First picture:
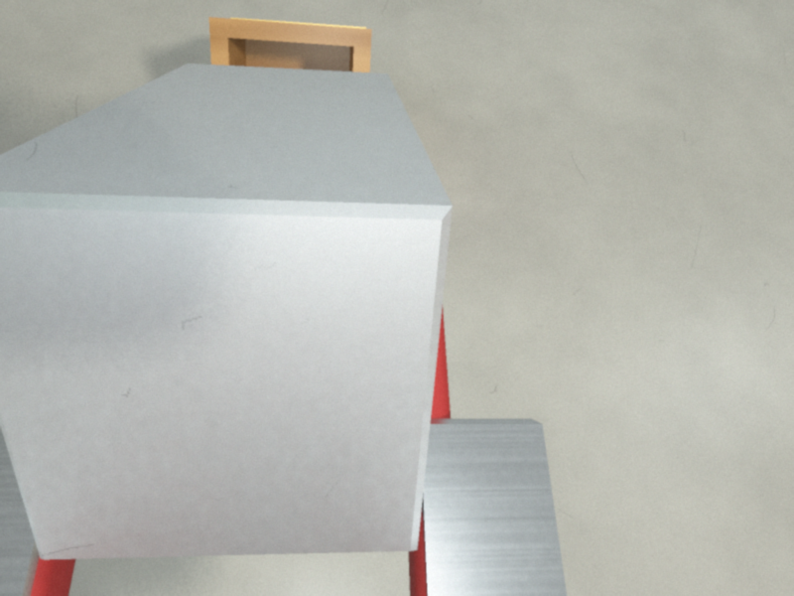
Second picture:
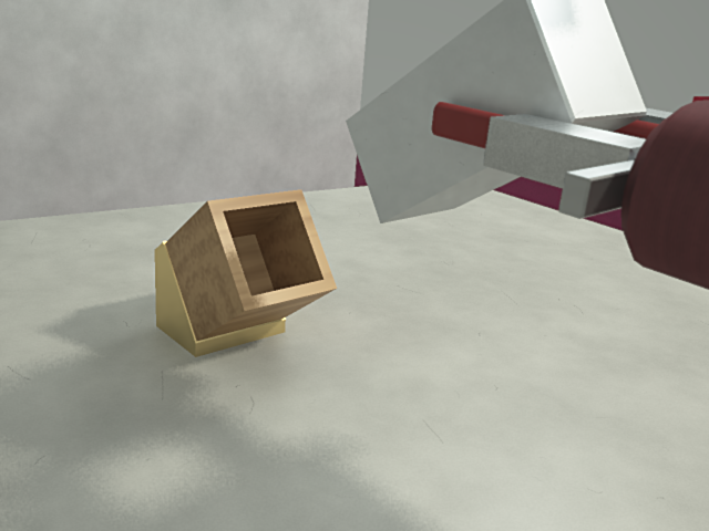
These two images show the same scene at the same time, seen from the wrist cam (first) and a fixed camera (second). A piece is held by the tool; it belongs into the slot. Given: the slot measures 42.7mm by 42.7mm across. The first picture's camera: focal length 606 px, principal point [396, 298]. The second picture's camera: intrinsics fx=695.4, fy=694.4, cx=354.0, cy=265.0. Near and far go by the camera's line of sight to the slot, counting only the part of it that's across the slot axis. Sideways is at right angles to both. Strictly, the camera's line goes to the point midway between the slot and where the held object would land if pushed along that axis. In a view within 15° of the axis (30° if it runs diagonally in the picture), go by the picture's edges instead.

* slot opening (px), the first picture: [291, 106]
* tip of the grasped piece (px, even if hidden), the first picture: [291, 165]
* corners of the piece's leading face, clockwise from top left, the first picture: [193, 68], [382, 77], [375, 248], [209, 244]
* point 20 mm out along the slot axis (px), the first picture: [288, 113]
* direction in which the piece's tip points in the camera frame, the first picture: [-0.08, -0.46, 0.89]
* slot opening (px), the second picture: [274, 246]
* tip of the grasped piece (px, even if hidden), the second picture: [400, 167]
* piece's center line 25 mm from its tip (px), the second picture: [444, 141]
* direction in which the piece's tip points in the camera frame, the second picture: [-0.57, 0.27, 0.77]
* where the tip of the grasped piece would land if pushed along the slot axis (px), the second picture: [285, 249]
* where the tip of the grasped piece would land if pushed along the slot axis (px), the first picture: [306, 114]
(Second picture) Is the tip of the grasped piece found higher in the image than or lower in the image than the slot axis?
lower
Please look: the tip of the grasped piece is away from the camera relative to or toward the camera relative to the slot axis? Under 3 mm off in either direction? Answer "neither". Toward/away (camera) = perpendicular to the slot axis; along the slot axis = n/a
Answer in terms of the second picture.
away
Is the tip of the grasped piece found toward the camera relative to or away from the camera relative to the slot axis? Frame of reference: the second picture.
away
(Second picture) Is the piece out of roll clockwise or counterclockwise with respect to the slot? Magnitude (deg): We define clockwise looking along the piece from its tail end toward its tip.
0.8° counterclockwise
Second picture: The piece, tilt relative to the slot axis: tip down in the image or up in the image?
up
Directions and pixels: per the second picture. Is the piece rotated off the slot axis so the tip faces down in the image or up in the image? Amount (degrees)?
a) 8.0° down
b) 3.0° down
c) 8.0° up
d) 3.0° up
d
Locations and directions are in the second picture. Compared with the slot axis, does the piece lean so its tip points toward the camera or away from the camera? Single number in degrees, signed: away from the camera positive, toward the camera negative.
2.3
